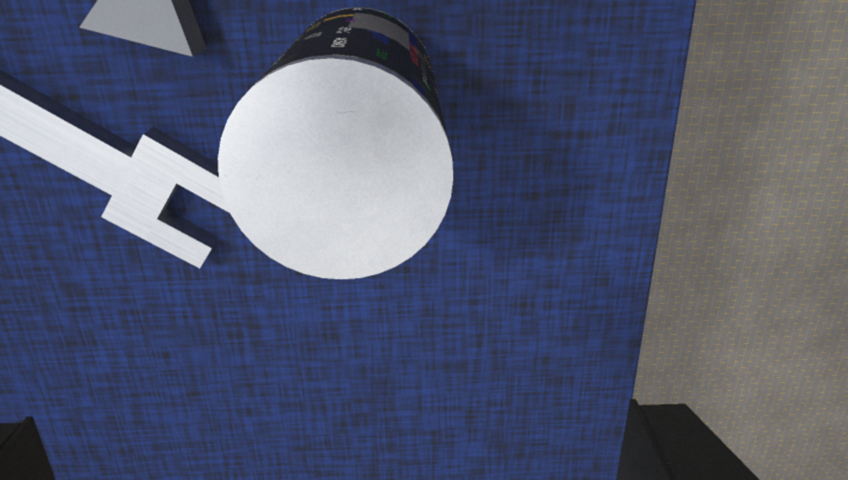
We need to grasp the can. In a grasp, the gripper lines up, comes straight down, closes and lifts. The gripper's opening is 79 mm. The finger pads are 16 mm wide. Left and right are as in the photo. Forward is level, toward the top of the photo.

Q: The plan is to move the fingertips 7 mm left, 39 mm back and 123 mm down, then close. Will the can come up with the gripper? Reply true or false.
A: false

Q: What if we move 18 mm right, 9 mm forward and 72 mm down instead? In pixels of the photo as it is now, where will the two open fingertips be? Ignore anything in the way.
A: (270, 196) and (604, 189)

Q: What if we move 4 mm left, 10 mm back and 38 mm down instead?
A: (137, 354) and (534, 344)
